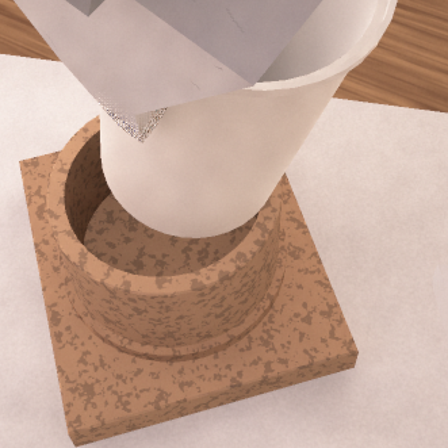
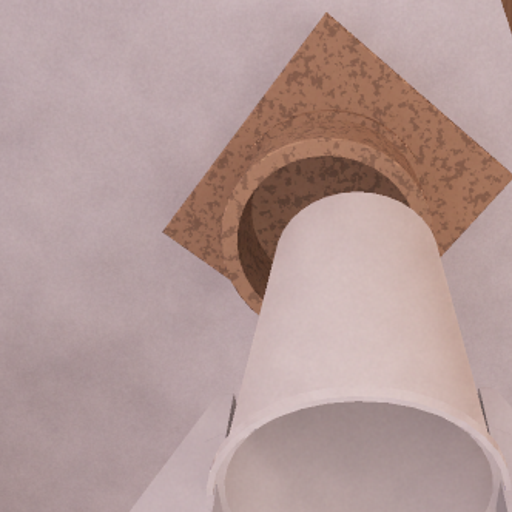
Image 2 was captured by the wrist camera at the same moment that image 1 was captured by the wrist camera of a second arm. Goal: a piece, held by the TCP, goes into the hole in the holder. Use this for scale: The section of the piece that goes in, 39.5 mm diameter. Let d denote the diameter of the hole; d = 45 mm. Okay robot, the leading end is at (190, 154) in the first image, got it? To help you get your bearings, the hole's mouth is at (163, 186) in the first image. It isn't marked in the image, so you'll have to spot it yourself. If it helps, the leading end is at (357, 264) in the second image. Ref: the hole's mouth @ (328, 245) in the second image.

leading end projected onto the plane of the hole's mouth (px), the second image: (356, 255)
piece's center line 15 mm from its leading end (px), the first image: (199, 121)
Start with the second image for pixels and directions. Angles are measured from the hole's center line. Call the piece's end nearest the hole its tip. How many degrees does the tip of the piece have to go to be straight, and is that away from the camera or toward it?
13°, away from the camera
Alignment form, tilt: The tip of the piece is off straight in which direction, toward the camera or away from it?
The tip is off straight by 13° toward the camera.
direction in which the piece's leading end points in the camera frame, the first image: [-0.11, 0.47, 0.88]
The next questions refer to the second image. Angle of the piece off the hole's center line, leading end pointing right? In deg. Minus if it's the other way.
0
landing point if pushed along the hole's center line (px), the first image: (191, 169)
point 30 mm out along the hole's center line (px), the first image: (151, 104)
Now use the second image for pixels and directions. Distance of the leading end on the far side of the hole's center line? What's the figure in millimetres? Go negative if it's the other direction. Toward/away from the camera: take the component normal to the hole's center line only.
+2.5
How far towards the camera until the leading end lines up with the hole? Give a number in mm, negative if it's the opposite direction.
+2.5
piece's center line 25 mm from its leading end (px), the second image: (357, 330)
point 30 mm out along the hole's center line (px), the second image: (324, 294)
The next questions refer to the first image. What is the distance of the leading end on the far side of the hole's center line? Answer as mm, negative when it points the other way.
+3.5
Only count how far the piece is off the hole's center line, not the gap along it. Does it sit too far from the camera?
Yes.
